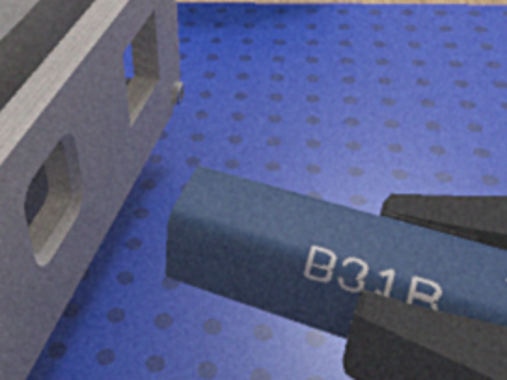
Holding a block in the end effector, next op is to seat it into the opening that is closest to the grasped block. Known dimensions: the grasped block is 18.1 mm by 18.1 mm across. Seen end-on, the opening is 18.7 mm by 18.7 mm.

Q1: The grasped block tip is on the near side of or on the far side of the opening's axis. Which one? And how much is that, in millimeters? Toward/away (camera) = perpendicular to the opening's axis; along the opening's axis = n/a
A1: Far side, 4.7 mm
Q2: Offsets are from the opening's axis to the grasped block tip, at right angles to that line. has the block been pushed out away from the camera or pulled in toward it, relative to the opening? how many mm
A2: pushed out away from the camera, 4.7 mm
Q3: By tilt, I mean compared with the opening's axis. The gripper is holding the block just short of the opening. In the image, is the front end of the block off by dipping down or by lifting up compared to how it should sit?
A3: up
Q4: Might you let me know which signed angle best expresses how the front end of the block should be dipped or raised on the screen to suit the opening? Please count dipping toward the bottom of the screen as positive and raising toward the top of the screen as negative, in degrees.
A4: +4.7°
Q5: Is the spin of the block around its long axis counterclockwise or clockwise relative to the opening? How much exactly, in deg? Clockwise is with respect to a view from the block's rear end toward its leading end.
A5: Clockwise, 2.9°
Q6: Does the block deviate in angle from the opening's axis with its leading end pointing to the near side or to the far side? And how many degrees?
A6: Near side, 1.0°
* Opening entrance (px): (56, 198)
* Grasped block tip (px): (183, 220)
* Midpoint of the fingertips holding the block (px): (363, 277)
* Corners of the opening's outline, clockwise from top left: (69, 135), (81, 201), (43, 263), (27, 196)
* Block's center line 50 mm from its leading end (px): (456, 306)
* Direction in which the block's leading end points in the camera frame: [-0.90, -0.24, 0.37]
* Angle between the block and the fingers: 0.0°
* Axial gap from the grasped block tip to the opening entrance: 25.6 mm
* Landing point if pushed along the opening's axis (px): (66, 195)
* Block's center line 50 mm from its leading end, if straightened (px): (462, 282)
